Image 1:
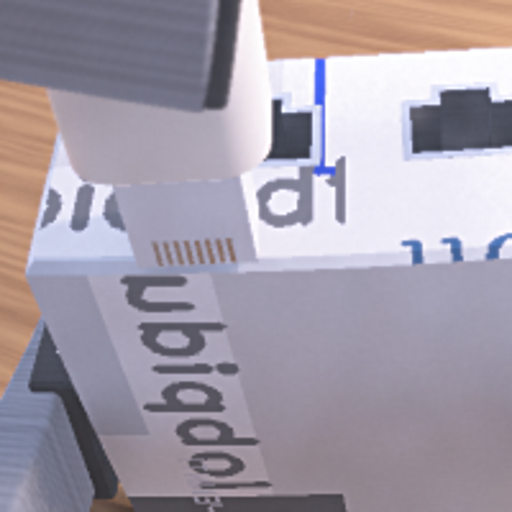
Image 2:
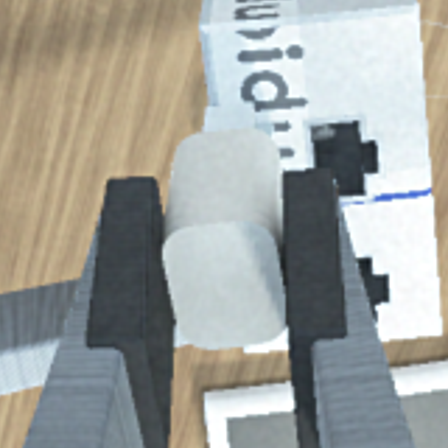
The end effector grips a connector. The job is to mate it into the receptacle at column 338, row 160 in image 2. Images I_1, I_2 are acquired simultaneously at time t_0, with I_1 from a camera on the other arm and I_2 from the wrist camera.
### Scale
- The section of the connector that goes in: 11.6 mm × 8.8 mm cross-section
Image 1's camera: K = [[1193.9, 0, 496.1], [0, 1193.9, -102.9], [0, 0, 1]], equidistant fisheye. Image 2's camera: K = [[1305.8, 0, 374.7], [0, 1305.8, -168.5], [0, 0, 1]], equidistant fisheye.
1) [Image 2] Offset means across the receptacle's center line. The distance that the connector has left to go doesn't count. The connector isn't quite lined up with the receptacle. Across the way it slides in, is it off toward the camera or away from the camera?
toward
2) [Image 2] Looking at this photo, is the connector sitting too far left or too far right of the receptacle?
It's sitting too far left.
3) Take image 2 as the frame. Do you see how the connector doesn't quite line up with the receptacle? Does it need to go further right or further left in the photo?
It needs to go further right.
